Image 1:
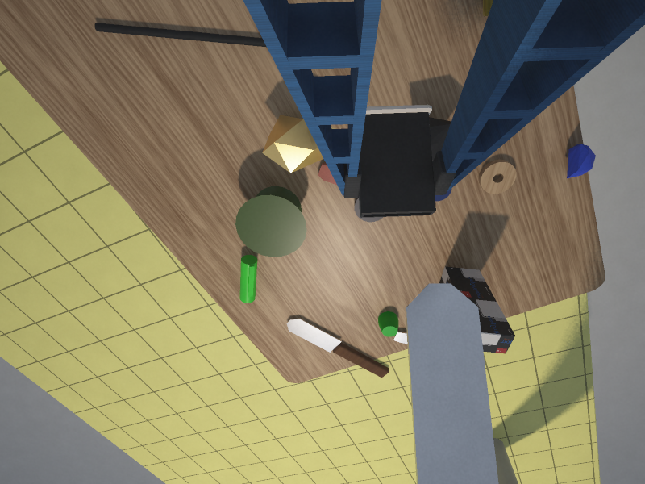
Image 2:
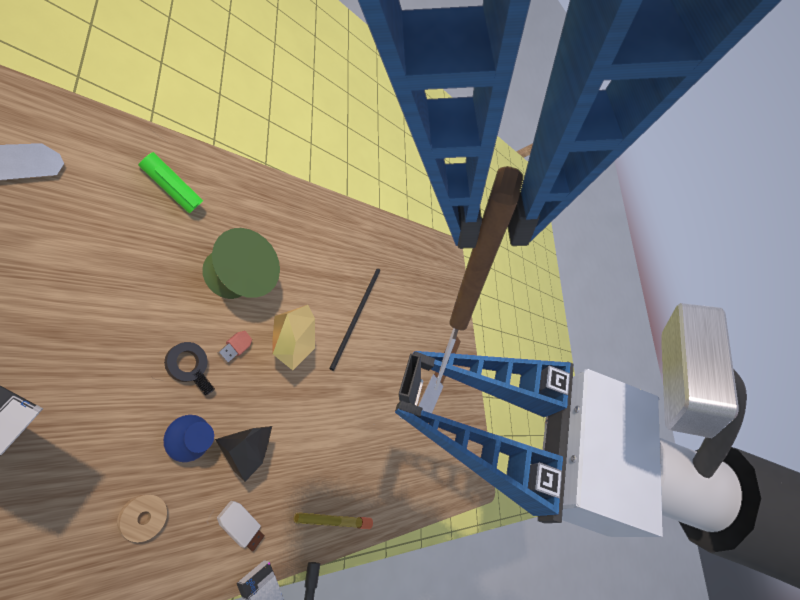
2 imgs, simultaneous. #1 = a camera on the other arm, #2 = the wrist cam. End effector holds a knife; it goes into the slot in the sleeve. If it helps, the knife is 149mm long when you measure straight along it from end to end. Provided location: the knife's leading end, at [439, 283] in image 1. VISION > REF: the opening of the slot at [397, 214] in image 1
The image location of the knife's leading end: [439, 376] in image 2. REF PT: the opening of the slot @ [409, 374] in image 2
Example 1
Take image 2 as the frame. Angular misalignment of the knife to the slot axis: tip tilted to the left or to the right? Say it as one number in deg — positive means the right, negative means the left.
-6

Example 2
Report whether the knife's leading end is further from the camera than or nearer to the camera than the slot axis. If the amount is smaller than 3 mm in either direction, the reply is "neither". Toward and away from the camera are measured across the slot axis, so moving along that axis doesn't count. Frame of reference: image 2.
Nearer

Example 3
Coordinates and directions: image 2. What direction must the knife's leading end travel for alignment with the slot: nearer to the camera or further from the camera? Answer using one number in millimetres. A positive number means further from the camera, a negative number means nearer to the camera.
13.5

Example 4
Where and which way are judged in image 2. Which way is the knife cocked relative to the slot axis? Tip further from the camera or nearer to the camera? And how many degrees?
0 deg

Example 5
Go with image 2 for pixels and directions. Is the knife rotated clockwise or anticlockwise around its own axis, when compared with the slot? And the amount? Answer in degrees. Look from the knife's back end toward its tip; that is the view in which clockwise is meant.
2 deg clockwise

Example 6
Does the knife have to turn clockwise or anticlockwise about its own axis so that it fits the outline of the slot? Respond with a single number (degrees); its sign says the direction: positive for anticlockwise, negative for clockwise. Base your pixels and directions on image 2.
2

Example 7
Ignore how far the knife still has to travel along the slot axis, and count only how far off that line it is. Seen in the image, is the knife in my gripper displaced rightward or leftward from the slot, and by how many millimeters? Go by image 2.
Rightward, 18.0 mm

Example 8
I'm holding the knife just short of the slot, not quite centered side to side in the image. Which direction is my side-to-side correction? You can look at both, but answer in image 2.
Leftward.

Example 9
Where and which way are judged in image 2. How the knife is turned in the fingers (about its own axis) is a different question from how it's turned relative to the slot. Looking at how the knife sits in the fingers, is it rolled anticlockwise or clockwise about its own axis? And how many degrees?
19 deg clockwise
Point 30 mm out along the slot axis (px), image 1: [401, 288]
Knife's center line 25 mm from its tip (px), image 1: [446, 360]
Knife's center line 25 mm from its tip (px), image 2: [445, 357]
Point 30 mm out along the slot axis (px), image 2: [408, 354]
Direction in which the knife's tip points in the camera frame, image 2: [-0.06, 0.53, 0.84]
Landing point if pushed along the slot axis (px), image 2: [437, 394]
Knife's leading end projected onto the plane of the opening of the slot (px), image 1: [433, 201]
